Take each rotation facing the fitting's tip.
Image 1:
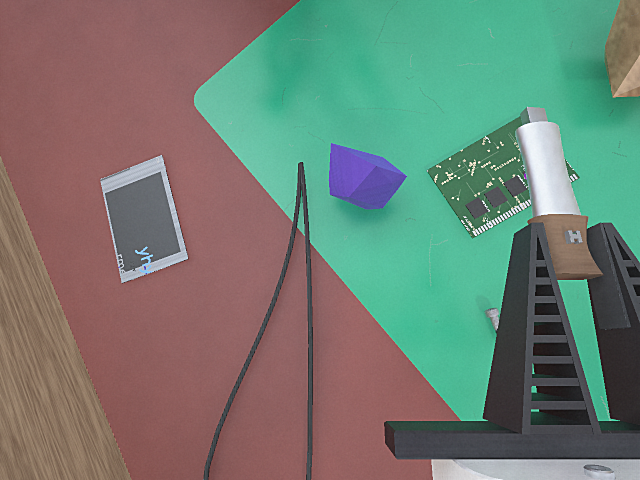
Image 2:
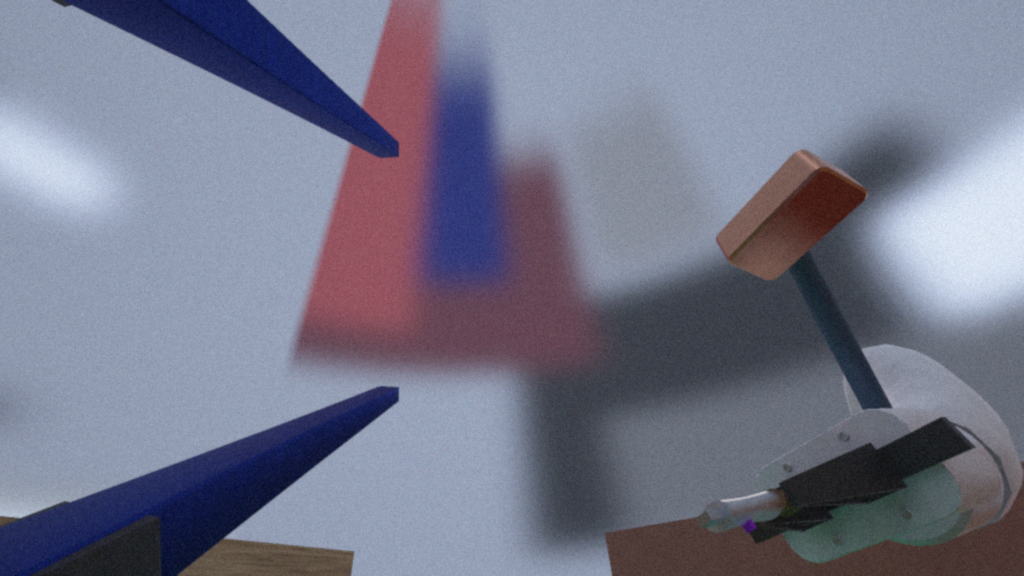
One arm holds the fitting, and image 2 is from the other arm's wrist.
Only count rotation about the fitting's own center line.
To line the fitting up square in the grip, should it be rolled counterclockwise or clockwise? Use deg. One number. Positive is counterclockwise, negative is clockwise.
-6
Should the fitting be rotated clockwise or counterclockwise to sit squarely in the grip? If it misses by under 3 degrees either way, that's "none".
Clockwise
